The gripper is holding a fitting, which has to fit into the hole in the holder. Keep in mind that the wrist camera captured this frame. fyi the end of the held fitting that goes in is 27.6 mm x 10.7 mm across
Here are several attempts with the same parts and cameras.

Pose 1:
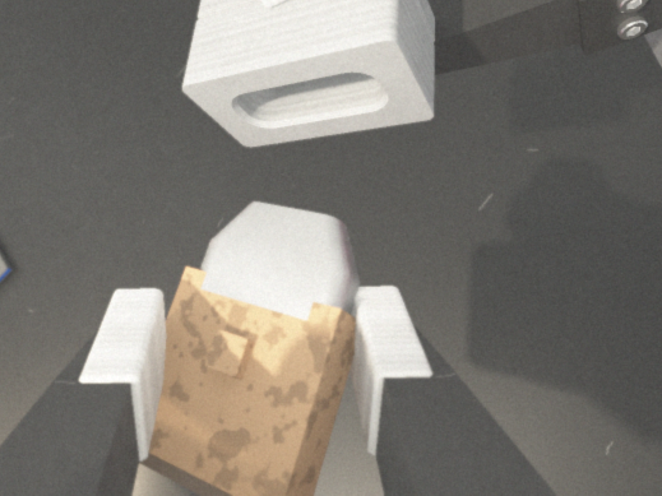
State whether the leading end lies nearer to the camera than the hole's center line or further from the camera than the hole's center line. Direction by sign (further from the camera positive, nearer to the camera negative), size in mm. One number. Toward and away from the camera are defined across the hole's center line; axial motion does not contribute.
+2

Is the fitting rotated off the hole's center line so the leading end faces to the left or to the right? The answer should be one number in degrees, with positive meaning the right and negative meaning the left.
+12

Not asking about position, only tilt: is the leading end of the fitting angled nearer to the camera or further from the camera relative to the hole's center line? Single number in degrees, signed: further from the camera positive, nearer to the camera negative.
-7

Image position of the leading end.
[297, 214]

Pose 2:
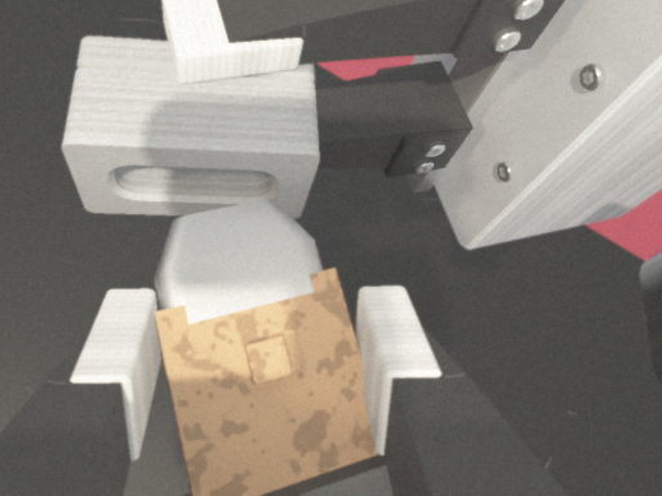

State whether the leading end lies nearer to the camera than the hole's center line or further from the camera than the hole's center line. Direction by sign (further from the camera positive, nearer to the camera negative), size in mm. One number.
-1

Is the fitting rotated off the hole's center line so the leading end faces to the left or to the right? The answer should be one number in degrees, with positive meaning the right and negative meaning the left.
-15

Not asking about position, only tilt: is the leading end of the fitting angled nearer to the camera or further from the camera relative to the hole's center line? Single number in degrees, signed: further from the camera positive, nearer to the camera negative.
-12

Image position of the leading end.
[224, 212]

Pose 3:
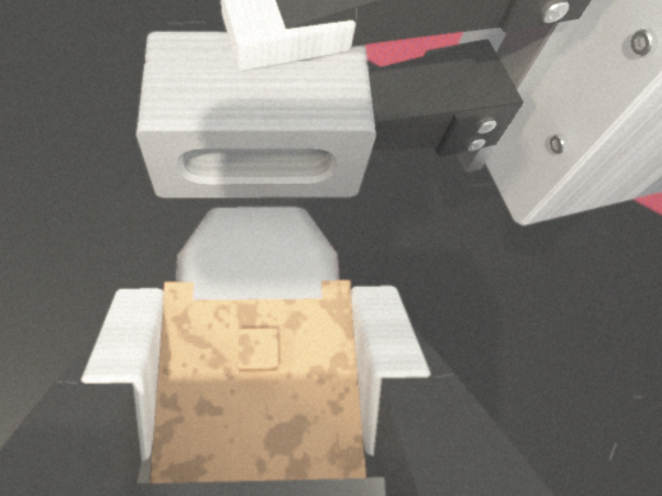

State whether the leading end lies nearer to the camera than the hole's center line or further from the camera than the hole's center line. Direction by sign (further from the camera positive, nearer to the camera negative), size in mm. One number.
0

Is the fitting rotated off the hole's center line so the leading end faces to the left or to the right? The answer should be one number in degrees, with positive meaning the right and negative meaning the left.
0

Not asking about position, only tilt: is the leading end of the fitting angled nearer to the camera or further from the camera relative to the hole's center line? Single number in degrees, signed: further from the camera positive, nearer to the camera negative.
0

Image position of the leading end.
[257, 215]

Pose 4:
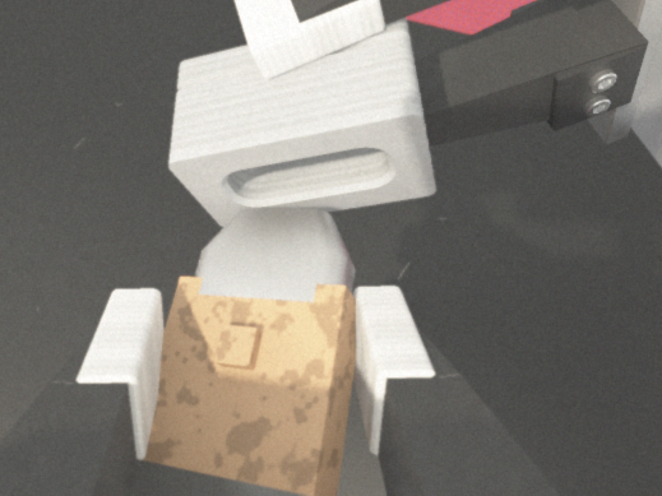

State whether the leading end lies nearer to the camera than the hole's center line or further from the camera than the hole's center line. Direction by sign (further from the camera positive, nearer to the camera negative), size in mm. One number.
+8

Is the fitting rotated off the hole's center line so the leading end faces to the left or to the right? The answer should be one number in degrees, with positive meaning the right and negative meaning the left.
+12

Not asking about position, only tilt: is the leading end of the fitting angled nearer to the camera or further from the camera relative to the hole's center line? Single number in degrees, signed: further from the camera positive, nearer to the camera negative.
-3

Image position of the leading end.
[285, 217]

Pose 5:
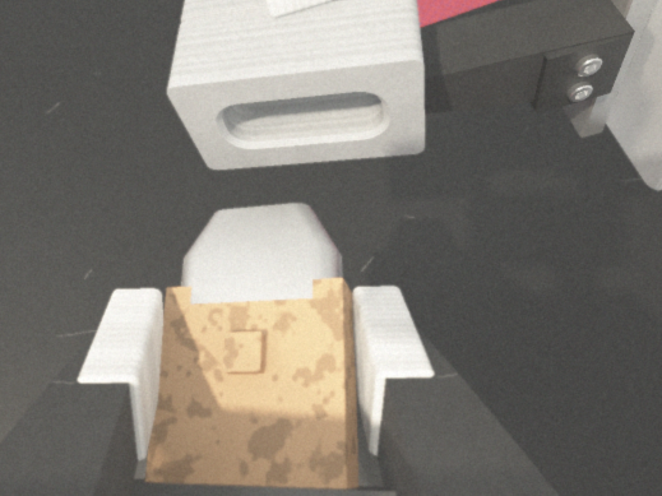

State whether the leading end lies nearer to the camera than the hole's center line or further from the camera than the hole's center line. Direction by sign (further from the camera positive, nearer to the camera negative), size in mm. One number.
+12

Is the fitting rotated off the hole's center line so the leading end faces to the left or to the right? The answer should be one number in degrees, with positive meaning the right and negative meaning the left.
-1

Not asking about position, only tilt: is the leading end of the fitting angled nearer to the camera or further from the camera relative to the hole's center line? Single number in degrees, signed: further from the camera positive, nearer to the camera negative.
-6

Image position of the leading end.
[263, 214]

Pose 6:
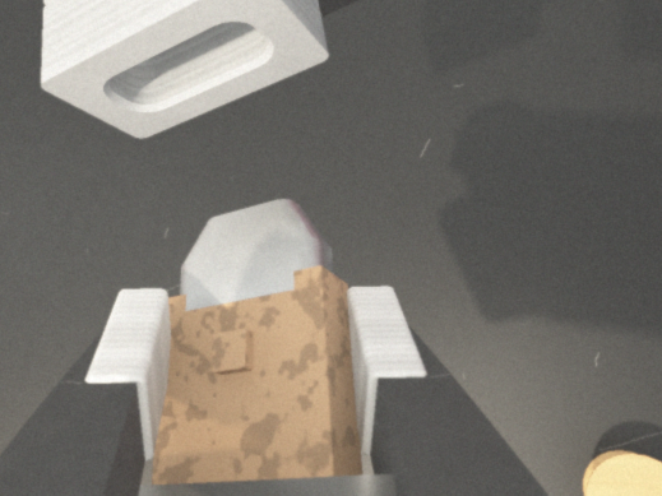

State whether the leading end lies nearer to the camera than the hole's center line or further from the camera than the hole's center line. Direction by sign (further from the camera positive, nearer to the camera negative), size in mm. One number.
+18

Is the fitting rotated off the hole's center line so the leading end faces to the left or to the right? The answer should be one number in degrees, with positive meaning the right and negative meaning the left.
+6

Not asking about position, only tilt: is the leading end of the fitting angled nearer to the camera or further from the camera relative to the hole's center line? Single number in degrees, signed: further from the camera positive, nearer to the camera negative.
+5

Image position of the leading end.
[254, 215]

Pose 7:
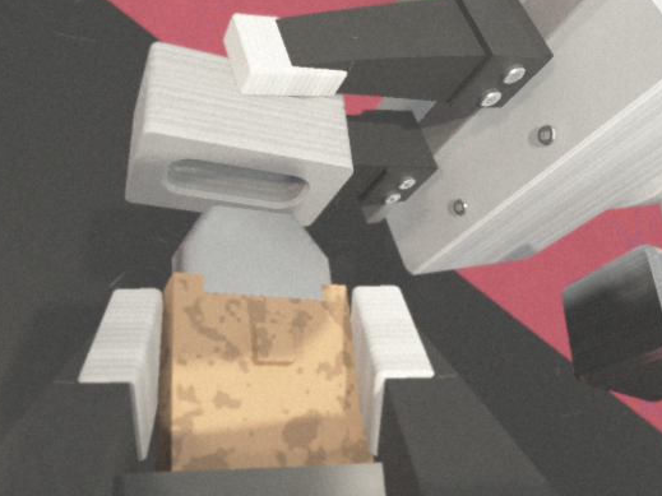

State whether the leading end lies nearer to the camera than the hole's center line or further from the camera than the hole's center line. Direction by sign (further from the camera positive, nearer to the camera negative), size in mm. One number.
-6

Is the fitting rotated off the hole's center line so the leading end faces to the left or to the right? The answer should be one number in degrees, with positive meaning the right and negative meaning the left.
-2

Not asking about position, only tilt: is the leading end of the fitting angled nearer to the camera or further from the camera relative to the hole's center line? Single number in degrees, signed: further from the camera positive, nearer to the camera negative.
+1

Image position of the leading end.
[249, 219]

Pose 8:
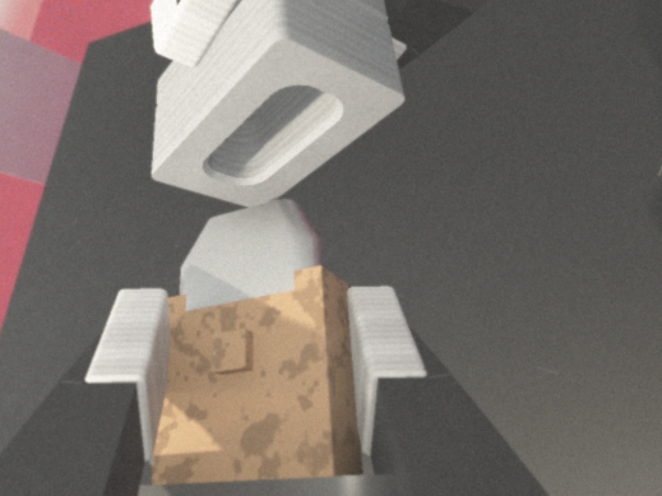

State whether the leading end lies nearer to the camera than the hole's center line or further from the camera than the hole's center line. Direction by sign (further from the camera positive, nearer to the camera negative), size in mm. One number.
+13

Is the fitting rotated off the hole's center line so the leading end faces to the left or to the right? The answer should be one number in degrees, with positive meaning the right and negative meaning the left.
+2

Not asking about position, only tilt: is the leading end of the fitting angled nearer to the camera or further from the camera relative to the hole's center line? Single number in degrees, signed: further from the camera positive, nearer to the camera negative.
-2

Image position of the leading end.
[254, 215]
